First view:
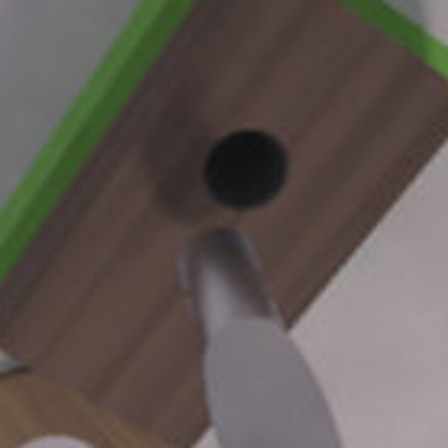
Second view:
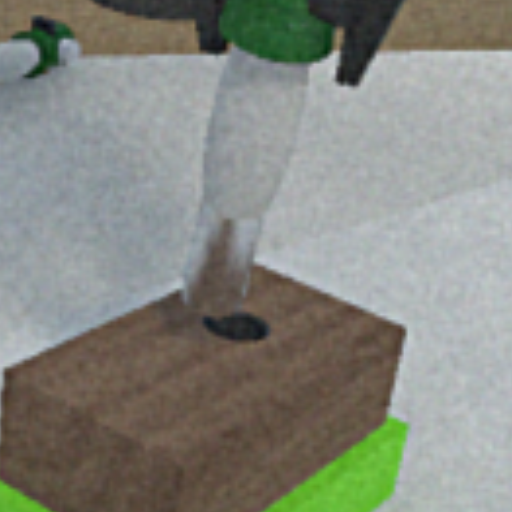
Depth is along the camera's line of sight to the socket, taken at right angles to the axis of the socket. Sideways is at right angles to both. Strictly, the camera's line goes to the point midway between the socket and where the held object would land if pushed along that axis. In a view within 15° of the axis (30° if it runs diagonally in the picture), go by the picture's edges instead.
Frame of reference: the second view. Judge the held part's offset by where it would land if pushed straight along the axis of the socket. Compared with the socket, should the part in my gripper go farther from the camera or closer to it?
It should go farther from the camera.
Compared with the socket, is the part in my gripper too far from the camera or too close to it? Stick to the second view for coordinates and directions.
It's too close to the camera.
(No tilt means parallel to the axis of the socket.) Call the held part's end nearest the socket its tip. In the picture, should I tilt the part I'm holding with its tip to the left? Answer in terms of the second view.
No
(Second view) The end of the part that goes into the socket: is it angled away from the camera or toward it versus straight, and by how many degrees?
Away from the camera, 13°
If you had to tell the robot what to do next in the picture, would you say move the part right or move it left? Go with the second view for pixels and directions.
I'd say move it right.
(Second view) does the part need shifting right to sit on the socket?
yes
